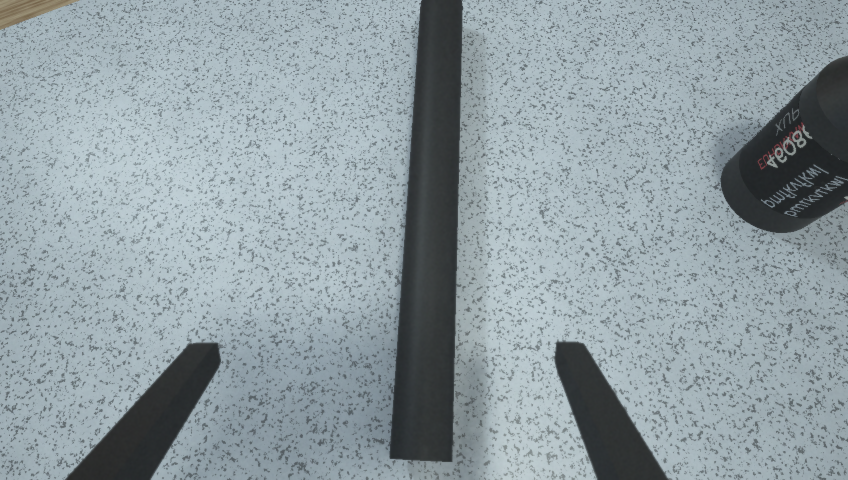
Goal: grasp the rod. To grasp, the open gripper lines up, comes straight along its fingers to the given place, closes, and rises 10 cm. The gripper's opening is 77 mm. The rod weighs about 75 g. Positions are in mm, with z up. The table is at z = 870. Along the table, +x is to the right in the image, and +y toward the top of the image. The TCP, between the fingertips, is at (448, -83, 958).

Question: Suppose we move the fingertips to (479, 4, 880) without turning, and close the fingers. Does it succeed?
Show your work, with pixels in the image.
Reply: Open fingertips: (390, 185) and (565, 184)
Their height above the table: 10 mm
Way in: clear.
The fingers overlap it by 20 mm from their tips.
Width at the pads: 22 mm
Once gripped, the pads press on it head-on.
Weight: about 75 g
Center of mass: (433, 189)
The pads can hold that.
Answer: Yes
